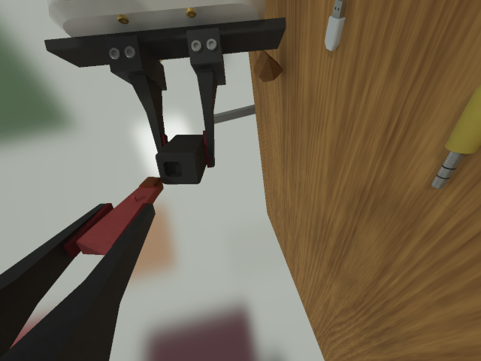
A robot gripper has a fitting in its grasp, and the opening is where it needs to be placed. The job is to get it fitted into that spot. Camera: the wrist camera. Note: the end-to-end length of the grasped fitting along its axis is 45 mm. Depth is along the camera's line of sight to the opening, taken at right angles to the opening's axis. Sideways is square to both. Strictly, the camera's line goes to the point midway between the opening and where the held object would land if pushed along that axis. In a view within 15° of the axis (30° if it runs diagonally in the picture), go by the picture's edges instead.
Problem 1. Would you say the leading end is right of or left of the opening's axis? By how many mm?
Left, 3.3 mm

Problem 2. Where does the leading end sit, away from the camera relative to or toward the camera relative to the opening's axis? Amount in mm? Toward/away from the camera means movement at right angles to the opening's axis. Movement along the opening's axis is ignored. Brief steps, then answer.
Leading end at (155, 183), opening at (173, 169)
Gap along the axis ≈ 3.2 mm
Pushed straight in, it lands at (157, 180)
Its miss has a component of 17.0 px away from the camera
Scale that way ≈ 1.46 px/mm
Offset = 17.0 / 1.46 = 11.6 mm
Answer: Away, 11.6 mm

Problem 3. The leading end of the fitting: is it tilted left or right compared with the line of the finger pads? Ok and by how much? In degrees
Right, 3°

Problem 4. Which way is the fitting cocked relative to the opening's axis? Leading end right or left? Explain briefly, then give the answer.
Leading end at (155, 183)
30 mm back along its center line: (124, 219)
If it were straight, that would be at (128, 219)
The difference has a component of 3.4 px left
At about 2.55 px/mm, that's 3.4 / 2.55 = 1.3 mm
Its rear end leans asin(1.3 / 30) = 2° that way, so its leading end points right
Answer: Right

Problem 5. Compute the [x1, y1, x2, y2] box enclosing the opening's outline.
[162, 161, 182, 177]

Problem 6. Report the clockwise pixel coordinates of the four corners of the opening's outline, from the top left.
(162, 161), (180, 161), (182, 177), (166, 177)

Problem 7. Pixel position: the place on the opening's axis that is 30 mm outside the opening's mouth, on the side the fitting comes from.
(151, 201)

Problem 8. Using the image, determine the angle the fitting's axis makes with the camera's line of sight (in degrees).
40°
